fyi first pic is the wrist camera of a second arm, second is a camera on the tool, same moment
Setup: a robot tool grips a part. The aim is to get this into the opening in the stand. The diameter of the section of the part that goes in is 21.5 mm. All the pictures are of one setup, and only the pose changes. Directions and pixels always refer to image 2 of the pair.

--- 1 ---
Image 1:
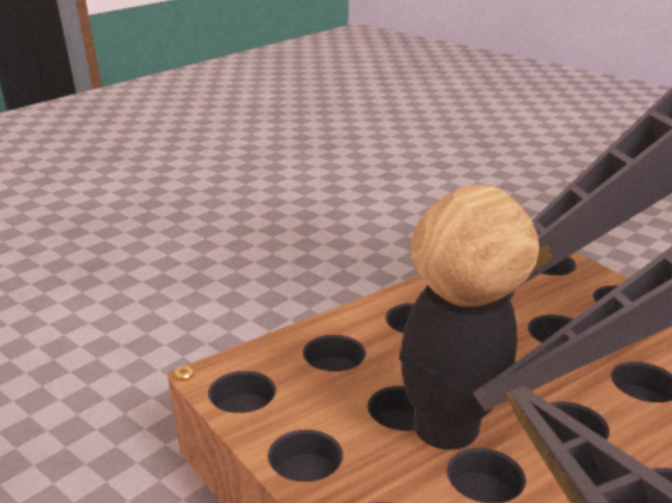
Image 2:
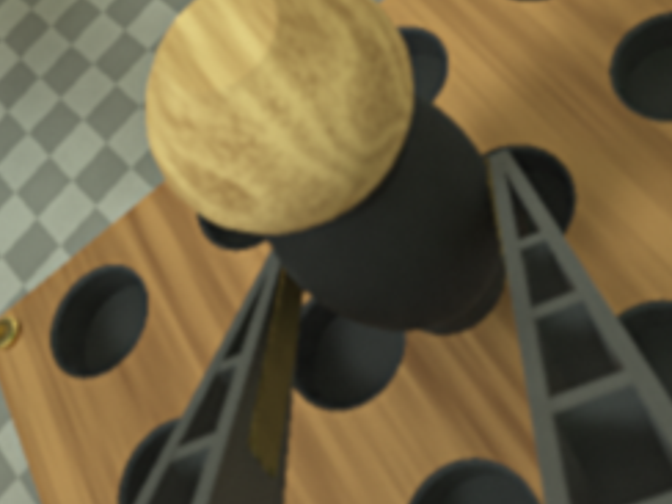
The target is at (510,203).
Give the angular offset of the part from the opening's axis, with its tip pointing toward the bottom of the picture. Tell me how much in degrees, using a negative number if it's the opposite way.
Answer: 0
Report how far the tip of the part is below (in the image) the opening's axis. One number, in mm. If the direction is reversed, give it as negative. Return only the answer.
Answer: 13

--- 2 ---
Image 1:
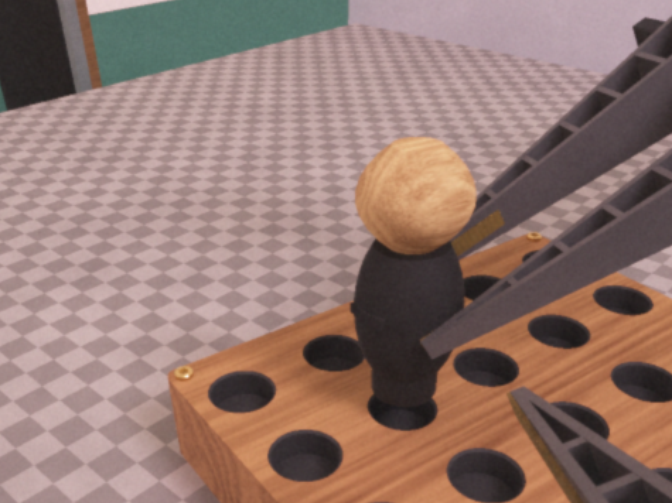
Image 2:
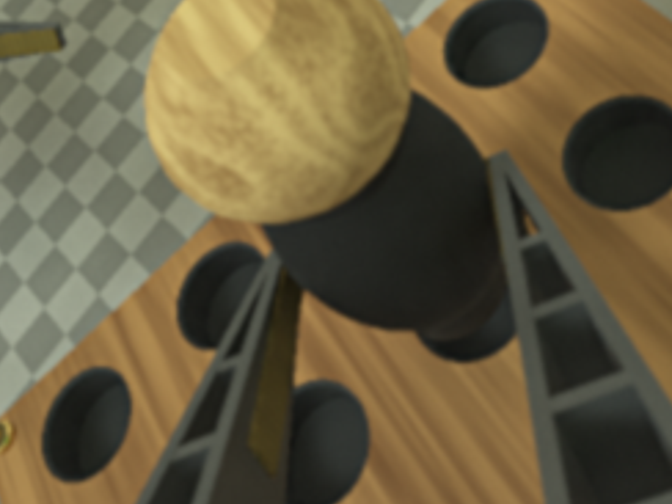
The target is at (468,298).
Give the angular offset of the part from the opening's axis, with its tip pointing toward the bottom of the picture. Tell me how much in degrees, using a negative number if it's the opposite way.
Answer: 1
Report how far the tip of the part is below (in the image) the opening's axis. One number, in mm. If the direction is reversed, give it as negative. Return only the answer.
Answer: 0

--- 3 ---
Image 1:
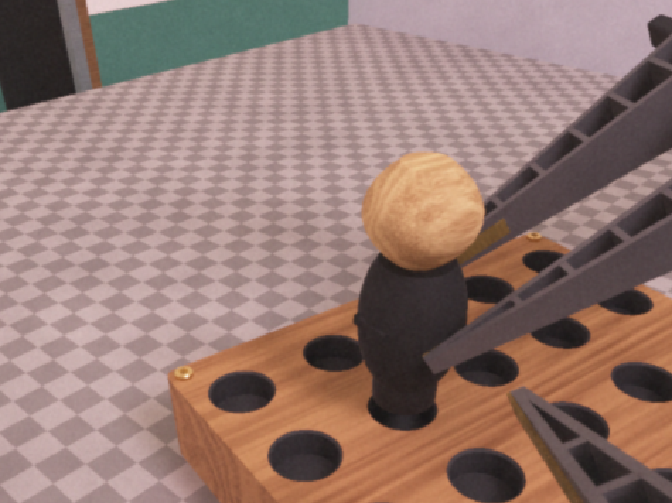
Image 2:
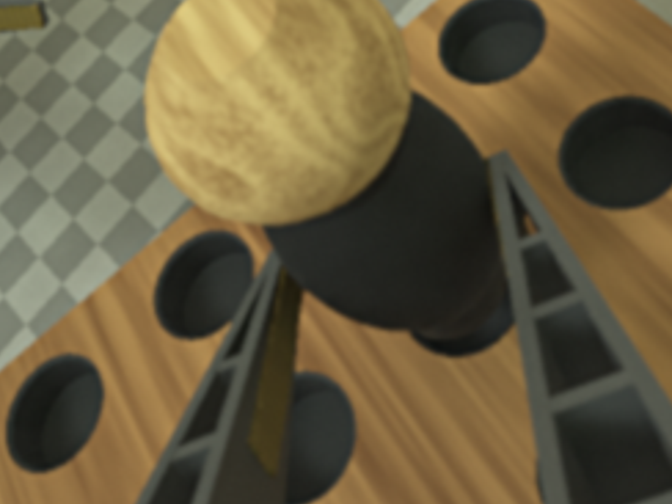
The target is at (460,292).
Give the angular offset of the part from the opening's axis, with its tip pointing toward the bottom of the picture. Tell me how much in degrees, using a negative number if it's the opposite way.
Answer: 0
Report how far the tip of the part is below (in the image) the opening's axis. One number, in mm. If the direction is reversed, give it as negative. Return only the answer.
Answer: 0
